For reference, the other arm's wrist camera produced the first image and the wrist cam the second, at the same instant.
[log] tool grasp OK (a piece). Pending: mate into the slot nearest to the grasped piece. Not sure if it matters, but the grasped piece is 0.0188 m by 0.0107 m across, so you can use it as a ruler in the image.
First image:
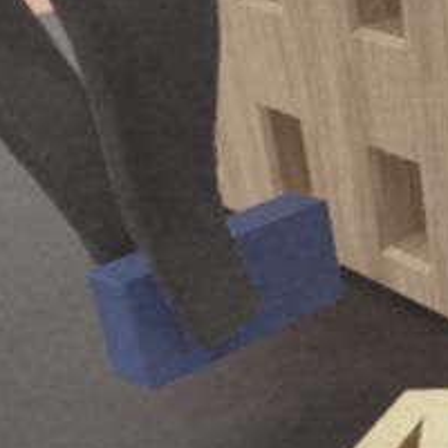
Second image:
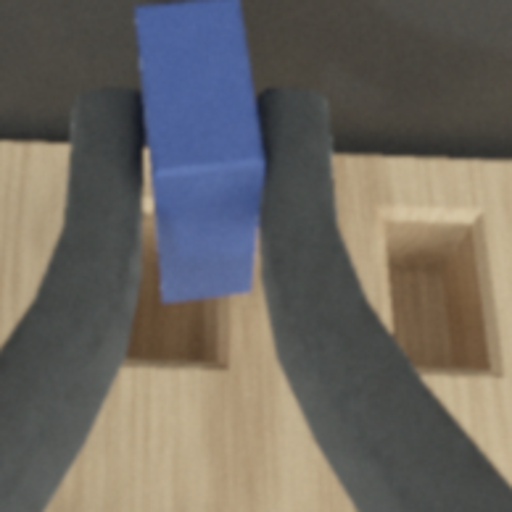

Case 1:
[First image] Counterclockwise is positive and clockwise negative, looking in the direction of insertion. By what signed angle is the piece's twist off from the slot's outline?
+7°
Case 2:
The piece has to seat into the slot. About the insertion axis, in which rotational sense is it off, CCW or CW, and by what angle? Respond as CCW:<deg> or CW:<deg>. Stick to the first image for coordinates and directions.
CCW:7
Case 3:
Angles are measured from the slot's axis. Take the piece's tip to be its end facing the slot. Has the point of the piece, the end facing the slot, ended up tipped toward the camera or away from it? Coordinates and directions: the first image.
Away from it
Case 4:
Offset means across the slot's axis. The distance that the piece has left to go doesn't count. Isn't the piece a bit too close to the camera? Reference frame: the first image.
No
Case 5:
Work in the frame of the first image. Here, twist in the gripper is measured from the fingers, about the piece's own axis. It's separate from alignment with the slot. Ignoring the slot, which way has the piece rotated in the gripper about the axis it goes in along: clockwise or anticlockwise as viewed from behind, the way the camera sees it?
anticlockwise
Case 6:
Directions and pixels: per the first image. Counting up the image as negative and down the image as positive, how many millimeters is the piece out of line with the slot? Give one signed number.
-0.8 mm
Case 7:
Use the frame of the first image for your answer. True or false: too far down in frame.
False
